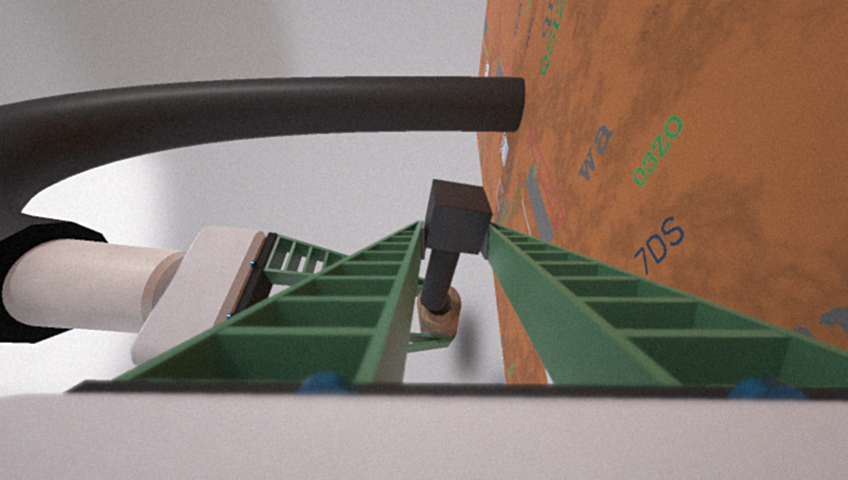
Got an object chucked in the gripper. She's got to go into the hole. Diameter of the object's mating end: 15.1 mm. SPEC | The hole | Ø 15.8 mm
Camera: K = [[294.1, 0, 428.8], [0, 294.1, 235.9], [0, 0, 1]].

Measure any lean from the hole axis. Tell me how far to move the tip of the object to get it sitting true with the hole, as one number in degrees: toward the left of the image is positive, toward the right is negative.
-11.3°
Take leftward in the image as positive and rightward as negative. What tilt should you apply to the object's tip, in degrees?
-11.3°
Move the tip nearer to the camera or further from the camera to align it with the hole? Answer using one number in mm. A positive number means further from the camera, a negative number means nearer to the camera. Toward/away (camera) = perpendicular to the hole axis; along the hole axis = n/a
1.4
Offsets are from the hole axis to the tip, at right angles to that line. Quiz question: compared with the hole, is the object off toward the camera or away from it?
Toward it
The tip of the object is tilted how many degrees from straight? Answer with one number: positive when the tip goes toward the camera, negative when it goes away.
+19.3°
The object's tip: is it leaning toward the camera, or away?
toward
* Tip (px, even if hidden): (432, 302)
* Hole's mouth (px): (439, 302)
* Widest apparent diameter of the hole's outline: 26 px
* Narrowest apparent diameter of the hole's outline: 25 px
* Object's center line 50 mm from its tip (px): (450, 234)
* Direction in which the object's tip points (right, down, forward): [-0.18, 0.80, 0.58]
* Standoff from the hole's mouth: 3.9 mm
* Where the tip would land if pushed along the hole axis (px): (432, 304)
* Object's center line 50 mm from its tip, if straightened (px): (430, 259)
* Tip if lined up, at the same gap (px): (439, 299)
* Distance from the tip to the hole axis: 4.4 mm
